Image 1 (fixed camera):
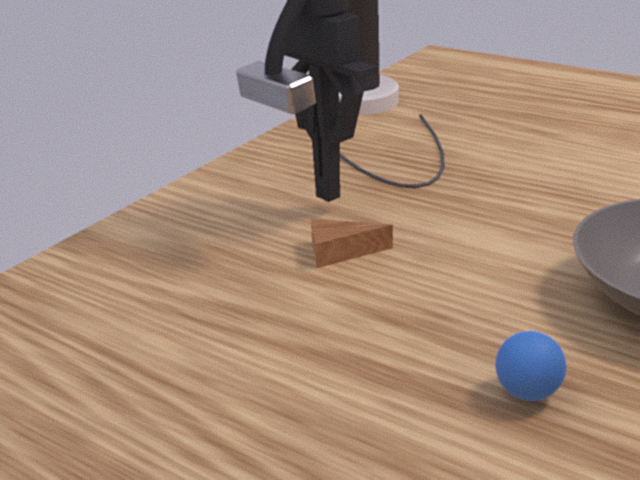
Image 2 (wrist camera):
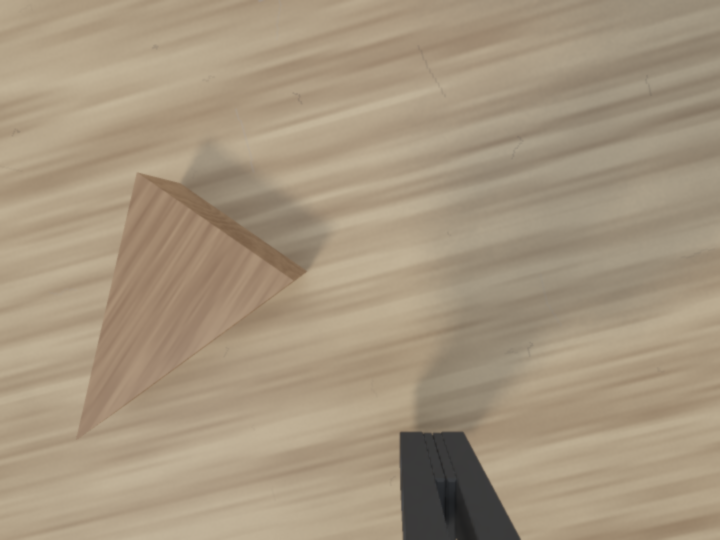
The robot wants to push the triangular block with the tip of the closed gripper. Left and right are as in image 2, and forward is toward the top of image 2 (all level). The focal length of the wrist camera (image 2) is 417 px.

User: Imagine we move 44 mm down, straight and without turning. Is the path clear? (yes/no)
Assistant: no
